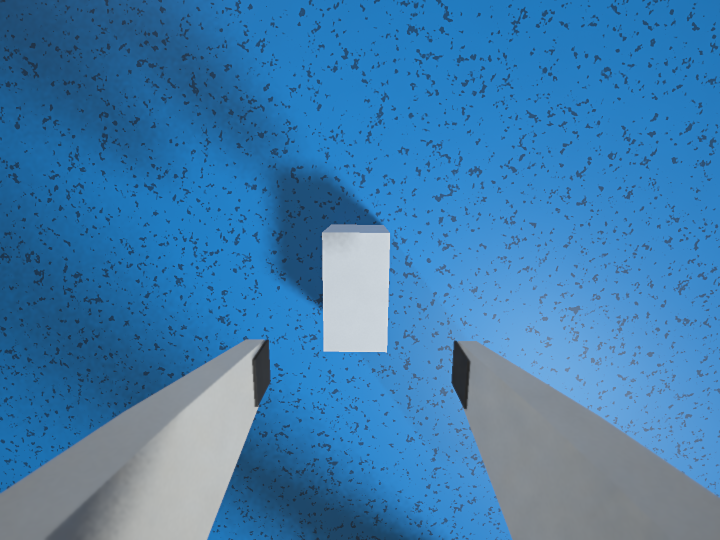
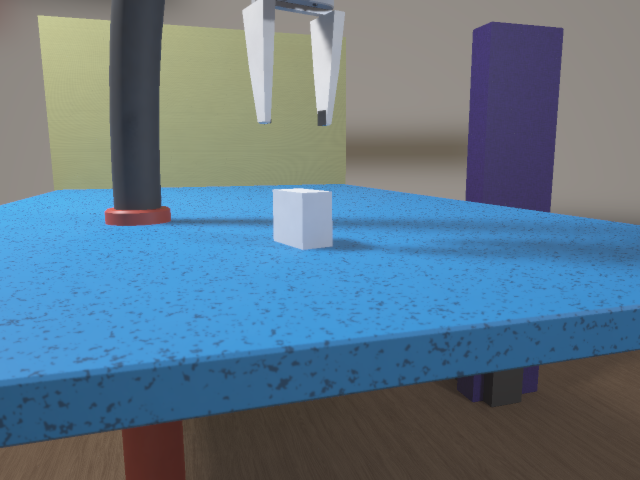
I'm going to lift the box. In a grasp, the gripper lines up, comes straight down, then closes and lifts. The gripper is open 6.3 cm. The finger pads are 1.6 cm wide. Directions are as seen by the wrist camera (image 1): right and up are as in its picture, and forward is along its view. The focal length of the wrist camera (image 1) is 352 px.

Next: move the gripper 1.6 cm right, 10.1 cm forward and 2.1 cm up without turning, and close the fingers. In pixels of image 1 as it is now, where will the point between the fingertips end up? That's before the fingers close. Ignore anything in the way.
[385, 286]

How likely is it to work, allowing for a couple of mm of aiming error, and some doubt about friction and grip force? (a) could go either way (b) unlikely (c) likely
b

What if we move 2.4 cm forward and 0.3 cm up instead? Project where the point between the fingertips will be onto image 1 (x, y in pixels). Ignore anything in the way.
[360, 338]

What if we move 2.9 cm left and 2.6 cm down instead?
[276, 436]
